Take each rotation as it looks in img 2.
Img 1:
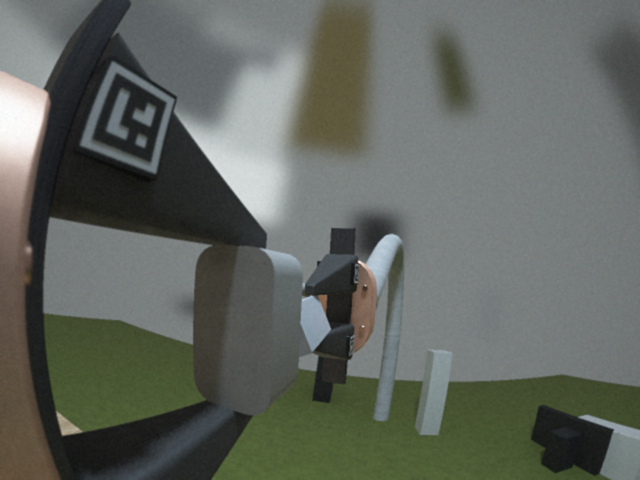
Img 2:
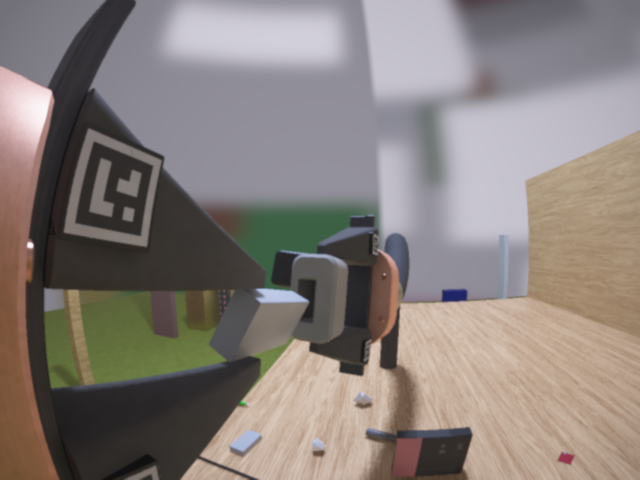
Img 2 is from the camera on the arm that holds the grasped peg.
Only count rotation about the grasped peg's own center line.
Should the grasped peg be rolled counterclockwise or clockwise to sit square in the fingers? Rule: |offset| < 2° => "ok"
Counterclockwise
